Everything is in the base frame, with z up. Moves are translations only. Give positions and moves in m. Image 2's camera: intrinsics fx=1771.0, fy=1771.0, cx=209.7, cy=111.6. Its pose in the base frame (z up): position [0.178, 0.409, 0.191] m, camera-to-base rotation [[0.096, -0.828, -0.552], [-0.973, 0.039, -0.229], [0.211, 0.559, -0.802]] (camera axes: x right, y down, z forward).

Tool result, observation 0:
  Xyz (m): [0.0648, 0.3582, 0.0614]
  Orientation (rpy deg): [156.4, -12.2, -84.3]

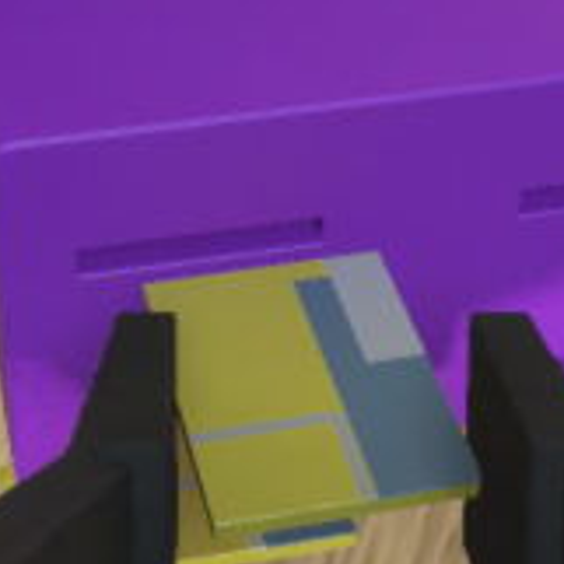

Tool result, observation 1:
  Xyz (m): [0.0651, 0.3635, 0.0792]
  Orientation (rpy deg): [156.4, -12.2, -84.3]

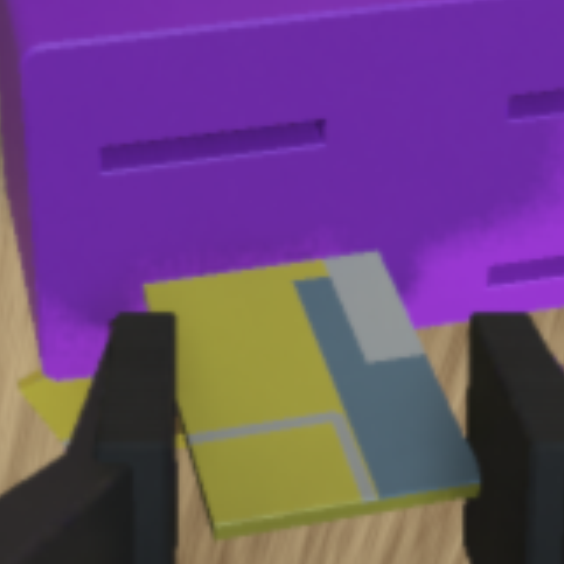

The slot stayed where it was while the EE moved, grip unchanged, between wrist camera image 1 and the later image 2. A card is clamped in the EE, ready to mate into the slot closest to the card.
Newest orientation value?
[156.4, -12.2, -84.3]
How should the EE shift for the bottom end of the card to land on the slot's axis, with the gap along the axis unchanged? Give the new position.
[0.0652, 0.3635, 0.0792]
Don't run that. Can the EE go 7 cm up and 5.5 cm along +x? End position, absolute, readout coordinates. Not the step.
[0.1201, 0.3635, 0.1492]
